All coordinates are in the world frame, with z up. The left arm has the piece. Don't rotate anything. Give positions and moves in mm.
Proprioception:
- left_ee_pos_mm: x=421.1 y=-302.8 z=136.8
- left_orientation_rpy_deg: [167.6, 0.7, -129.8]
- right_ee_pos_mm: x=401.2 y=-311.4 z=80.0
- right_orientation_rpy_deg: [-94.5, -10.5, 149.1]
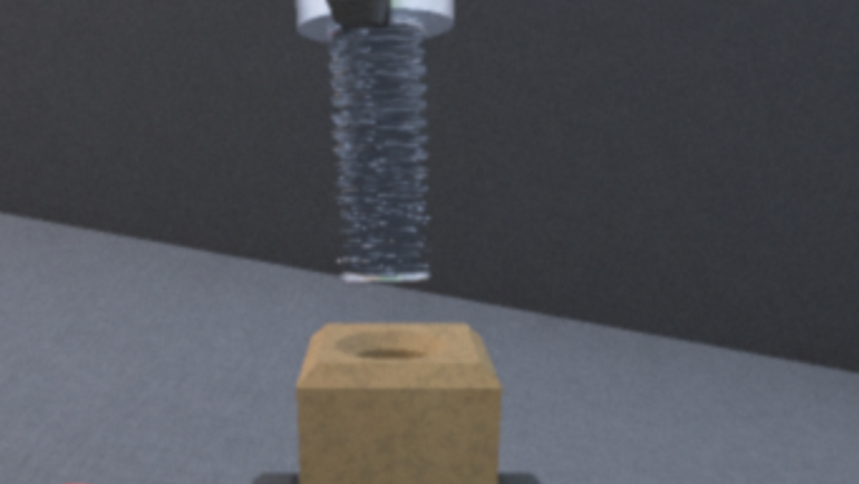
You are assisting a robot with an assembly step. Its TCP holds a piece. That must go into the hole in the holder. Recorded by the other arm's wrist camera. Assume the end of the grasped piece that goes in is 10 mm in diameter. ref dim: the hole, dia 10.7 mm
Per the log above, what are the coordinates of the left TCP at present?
x=421.1 y=-302.8 z=136.8
